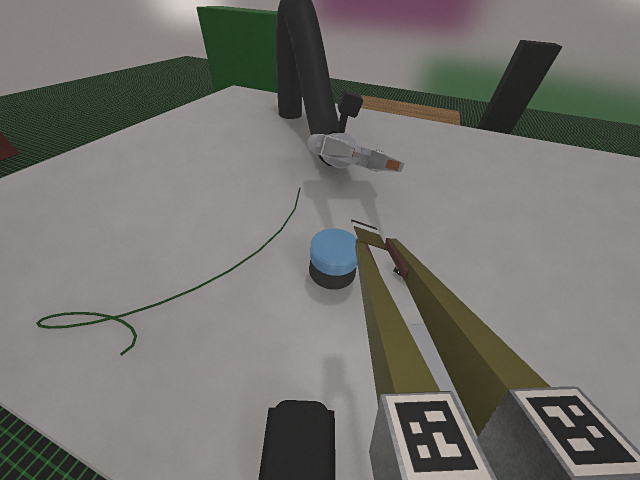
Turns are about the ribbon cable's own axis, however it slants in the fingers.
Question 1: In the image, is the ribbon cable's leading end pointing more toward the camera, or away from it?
Away
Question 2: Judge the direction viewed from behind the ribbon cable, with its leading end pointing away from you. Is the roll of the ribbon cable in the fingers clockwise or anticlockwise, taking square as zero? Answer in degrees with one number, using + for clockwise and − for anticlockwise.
21.2
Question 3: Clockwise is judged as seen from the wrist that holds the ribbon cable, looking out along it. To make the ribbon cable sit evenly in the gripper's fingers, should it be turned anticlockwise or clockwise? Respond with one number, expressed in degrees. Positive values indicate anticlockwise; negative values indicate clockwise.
21.2
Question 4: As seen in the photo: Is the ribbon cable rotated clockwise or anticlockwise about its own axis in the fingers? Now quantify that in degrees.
21.2 deg clockwise
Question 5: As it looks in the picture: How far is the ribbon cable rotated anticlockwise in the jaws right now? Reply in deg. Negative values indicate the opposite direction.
-21.2
